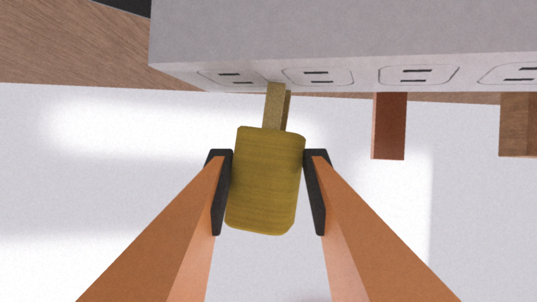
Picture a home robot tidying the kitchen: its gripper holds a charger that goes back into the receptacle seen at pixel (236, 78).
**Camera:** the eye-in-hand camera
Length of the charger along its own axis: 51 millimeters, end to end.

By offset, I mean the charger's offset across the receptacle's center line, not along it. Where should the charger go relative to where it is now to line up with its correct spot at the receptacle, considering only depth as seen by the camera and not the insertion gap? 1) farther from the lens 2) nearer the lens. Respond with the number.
2

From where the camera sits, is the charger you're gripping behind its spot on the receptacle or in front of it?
Behind

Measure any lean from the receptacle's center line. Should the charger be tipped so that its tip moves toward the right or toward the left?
Its tip should move toward the left.

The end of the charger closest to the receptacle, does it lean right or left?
It leans right.

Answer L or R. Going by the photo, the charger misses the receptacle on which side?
R

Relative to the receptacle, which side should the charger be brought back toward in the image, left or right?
Left

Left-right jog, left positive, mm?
15.9 mm
